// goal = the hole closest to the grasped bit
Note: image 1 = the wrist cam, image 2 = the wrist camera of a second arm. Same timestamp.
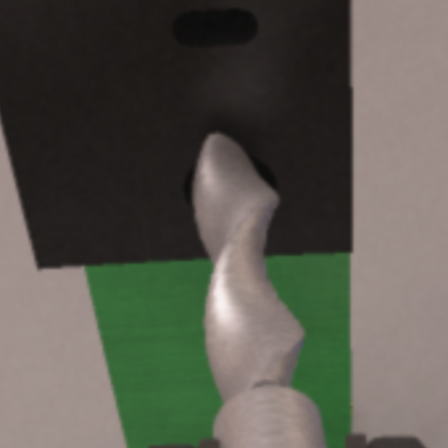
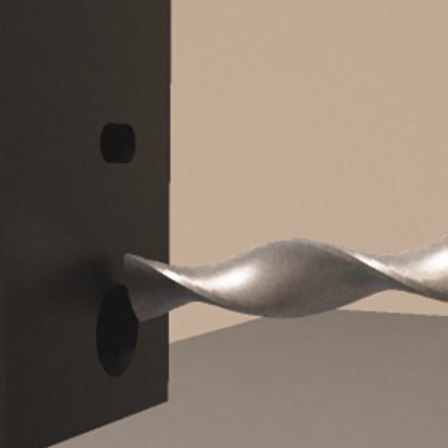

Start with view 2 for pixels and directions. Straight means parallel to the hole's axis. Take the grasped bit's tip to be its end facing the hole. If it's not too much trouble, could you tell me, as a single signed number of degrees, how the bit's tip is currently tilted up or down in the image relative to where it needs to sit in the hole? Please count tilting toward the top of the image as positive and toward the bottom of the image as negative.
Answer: -6°
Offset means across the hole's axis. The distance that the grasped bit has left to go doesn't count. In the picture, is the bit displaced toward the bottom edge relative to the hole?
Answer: No
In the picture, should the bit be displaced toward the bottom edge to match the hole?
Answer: Yes
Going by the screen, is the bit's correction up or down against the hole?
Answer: The correction is down on the screen.
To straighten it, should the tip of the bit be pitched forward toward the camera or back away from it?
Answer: The tip should be pitched back away from the camera.
